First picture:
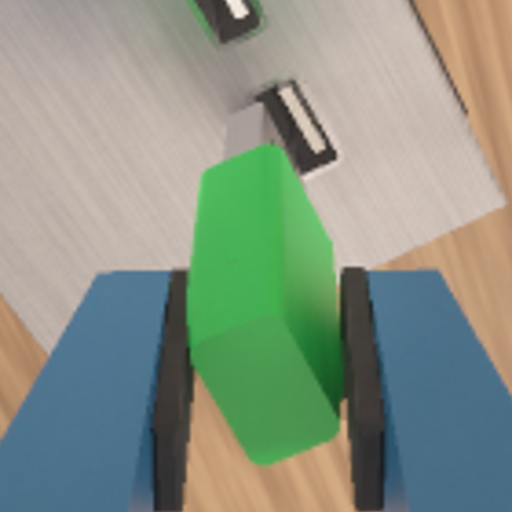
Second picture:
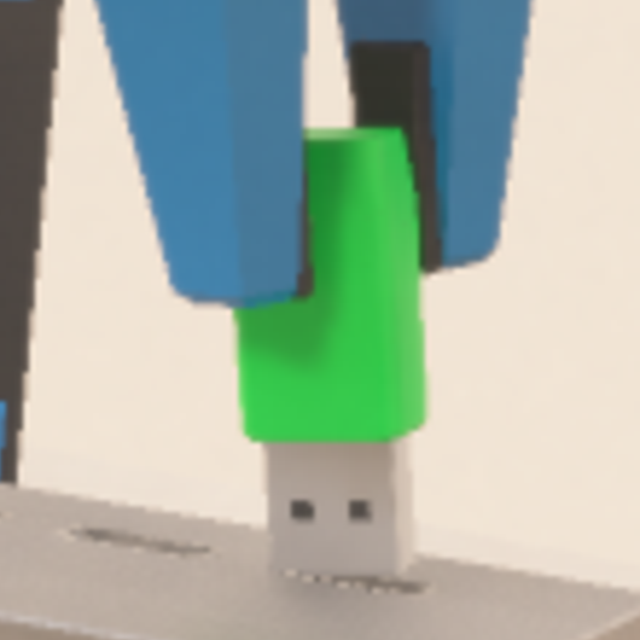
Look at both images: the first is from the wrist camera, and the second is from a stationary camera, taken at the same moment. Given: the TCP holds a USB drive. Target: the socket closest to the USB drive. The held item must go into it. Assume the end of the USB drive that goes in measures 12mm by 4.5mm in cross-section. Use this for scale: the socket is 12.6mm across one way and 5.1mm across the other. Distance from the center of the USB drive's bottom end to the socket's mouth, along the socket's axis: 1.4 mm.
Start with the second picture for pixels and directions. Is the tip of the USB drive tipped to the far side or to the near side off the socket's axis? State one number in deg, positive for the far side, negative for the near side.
0

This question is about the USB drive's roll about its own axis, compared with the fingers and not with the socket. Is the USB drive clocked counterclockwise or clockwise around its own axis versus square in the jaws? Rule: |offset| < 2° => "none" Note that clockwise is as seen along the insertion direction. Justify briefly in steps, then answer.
Across its tip, its midline runs from (279, 569) to (409, 571)
Square in the fingers, that would run from (296, 564) to (393, 576)
So it's rolled about 26° counterclockwise
So: Counterclockwise

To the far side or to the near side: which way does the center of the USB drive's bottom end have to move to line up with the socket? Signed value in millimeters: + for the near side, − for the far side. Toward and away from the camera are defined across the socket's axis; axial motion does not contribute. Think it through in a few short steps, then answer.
The second picture: tip at (344, 570), socket at (356, 579)
The first picture: tip at (267, 151), socket at (296, 127)
Let g be the gap along the axis, d the offset away from the second picture's camera, and s the offset to the right in the second picture
s ≈ -1.1 mm
In the second picture it looks 0.7 mm out along the axis: 0.98 g + 0.18 d = 0.7
In the first picture it looks -3.8 mm across the axis (right is positive): 0.84 d + 0.54 s = -3.8
Solving: g = 1.4 mm, d = -3.8 mm
So: -3.8

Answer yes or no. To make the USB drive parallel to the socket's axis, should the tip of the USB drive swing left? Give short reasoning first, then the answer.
Tip at (344, 570)
30 mm back along its center line: (323, 224)
If it were straight, that would be at (381, 226)
The difference has a component of 58.2 px left
At about 11.74 px/mm, that's 58.2 / 11.74 = 5.0 mm
Its tail end leans asin(5.0 / 30) = 10° that way, so its tip points right
So: Yes
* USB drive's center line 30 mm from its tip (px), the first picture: (266, 328)
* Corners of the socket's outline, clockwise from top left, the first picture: (251, 96), (293, 76), (339, 157), (299, 177)
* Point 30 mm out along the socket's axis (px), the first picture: (344, 326)
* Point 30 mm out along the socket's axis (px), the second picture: (392, 238)
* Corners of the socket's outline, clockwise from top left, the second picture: (277, 571), (298, 564), (433, 587), (414, 595)
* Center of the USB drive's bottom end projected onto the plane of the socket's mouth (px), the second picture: (342, 586)
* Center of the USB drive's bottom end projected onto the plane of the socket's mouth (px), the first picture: (265, 144)

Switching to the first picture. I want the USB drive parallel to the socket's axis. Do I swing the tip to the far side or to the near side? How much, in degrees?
Near side, 8°

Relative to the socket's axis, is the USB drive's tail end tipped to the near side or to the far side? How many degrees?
Near side, 8°
